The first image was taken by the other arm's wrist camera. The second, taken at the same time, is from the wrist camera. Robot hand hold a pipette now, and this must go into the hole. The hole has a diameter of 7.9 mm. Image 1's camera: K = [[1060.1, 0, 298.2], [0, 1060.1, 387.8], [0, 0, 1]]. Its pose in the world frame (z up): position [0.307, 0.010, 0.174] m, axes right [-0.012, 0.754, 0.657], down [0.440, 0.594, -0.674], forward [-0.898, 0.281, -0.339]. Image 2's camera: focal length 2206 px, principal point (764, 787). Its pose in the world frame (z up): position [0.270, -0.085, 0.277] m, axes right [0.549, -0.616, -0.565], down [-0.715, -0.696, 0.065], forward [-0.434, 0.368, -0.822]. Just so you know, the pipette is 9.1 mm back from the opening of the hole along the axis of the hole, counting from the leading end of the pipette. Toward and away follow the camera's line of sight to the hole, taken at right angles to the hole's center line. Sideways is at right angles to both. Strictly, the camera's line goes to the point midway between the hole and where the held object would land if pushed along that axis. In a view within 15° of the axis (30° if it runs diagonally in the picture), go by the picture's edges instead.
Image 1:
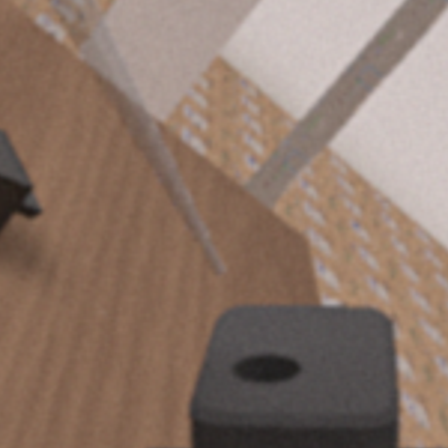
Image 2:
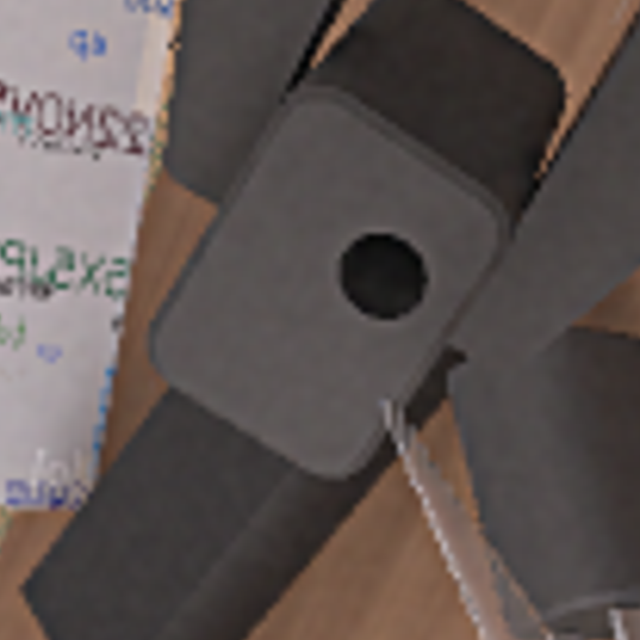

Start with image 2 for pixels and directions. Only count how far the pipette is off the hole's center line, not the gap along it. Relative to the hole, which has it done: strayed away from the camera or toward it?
away
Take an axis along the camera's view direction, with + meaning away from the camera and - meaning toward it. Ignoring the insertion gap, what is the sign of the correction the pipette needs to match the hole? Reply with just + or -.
-
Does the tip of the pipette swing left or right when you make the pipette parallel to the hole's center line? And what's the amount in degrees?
24.5° right
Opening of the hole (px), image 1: (266, 368)
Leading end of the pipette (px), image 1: (220, 273)
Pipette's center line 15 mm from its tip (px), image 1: (158, 157)
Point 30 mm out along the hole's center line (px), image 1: (261, 96)
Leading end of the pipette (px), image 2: (385, 400)
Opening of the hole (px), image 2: (383, 276)
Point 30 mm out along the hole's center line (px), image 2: (317, 396)
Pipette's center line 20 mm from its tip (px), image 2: (448, 516)
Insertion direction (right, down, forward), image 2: [0.02, -0.51, 0.86]
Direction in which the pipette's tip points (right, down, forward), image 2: [-0.38, -0.59, 0.71]
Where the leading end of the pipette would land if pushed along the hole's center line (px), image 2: (402, 365)
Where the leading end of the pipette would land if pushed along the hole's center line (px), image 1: (223, 345)
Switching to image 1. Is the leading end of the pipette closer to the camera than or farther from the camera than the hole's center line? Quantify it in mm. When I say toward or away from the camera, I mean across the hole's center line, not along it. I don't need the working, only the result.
7 mm farther
